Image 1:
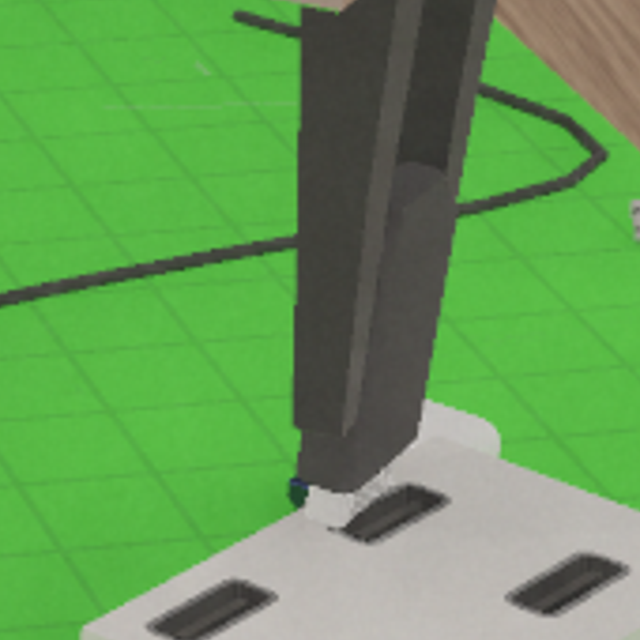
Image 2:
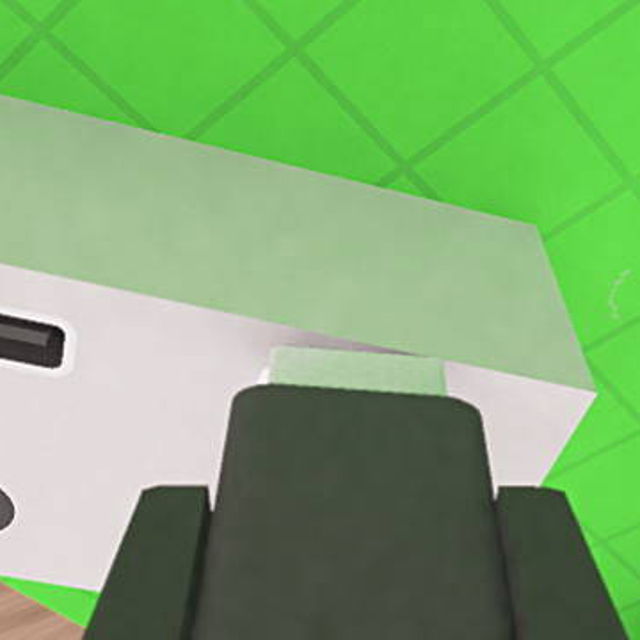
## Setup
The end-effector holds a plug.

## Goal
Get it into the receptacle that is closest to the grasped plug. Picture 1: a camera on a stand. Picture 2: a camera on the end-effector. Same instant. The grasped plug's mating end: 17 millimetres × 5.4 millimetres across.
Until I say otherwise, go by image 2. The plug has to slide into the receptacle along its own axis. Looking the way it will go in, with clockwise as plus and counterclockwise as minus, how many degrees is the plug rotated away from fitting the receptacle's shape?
-10°
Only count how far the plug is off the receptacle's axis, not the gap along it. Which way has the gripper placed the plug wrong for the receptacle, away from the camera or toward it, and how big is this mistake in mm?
Toward the camera, 5.7 mm.
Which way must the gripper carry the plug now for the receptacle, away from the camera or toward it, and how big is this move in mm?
Away from the camera, 5.7 mm.
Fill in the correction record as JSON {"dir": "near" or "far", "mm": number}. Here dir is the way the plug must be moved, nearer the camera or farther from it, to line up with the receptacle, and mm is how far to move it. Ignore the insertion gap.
{"dir": "far", "mm": 5.7}
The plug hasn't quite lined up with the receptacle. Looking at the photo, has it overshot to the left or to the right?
It has overshot to the right.
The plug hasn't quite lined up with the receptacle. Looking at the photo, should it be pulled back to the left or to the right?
It should be pulled back to the left.
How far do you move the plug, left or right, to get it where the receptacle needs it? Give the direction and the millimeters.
0.7 mm left
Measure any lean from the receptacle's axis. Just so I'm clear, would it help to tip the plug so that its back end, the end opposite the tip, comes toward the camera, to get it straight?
Yes
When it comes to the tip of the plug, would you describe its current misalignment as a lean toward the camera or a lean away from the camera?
Toward
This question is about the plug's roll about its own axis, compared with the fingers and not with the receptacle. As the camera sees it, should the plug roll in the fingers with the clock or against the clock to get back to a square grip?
against the clock
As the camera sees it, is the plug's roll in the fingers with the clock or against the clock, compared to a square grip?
with the clock
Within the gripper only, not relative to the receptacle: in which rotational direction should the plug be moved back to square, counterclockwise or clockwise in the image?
Counterclockwise
